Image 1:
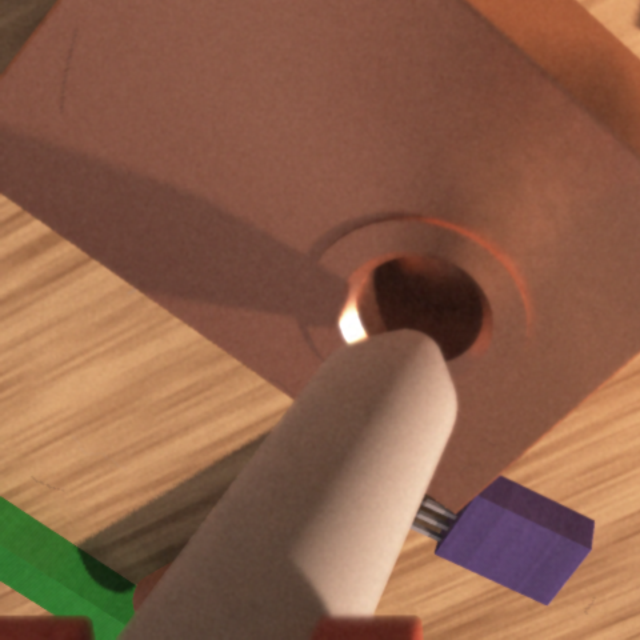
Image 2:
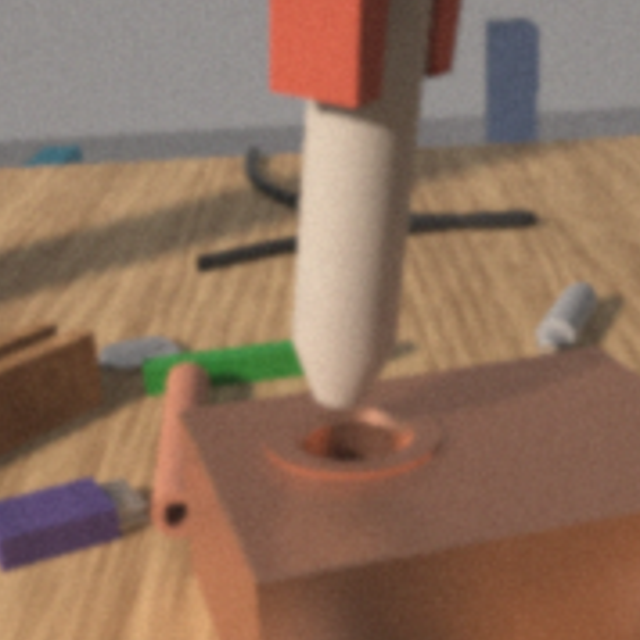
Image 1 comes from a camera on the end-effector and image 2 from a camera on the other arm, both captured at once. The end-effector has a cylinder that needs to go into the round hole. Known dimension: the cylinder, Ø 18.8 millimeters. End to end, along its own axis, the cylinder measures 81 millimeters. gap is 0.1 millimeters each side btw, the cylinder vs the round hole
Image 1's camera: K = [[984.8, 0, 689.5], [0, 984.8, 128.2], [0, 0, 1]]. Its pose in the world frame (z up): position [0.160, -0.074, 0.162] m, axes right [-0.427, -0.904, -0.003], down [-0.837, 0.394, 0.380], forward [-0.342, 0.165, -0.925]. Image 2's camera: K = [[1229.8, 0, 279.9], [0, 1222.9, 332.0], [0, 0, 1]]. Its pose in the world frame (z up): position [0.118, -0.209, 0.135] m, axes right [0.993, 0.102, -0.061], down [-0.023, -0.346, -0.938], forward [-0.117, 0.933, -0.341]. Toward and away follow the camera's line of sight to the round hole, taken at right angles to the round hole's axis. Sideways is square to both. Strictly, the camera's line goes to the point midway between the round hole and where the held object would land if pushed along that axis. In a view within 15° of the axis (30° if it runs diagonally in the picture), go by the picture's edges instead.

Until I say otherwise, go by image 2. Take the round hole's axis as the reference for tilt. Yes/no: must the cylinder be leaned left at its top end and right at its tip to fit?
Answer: yes
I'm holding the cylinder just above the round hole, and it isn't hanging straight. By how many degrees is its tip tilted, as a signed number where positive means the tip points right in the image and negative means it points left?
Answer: -7°
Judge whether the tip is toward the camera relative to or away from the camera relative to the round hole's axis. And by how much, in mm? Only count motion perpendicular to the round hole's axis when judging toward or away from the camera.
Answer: 0.4 mm away
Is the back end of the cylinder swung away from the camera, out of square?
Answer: No
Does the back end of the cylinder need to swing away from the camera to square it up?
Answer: Yes
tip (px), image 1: (408, 360)
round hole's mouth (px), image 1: (416, 318)
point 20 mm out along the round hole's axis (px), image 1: (375, 405)
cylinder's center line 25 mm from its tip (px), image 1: (349, 463)
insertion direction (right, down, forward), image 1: [0.00, -0.38, 0.93]
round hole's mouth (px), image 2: (352, 433)
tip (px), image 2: (339, 395)
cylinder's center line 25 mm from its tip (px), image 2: (350, 269)
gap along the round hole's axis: 7.6 mm
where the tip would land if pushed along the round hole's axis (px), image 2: (341, 433)
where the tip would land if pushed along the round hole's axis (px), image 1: (422, 330)
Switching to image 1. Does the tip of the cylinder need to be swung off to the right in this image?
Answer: No.
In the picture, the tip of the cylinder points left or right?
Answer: right
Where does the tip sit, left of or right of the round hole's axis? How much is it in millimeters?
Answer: 1.5 mm right
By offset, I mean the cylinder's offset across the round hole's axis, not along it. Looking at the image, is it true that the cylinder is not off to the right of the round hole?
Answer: No
